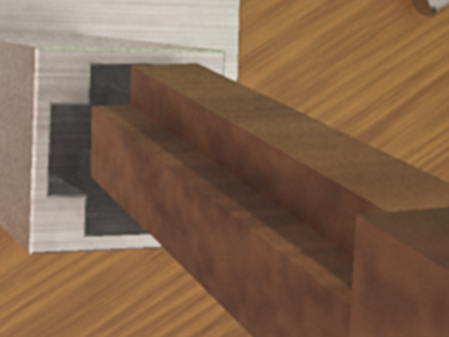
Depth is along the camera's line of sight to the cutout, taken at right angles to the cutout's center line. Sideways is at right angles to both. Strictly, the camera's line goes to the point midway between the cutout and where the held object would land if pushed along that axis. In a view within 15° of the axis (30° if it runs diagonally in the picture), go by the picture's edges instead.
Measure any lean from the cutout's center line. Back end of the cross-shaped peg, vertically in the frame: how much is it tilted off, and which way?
7°, down
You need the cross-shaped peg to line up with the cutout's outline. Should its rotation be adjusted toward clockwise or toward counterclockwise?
It should be adjusted toward clockwise.
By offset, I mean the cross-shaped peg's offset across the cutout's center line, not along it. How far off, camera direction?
3 mm too far from the camera.
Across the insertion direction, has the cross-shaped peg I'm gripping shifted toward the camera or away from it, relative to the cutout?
It has shifted away from the camera.
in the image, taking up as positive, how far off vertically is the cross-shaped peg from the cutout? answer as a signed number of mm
+4 mm
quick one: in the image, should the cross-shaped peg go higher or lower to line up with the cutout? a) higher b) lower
b
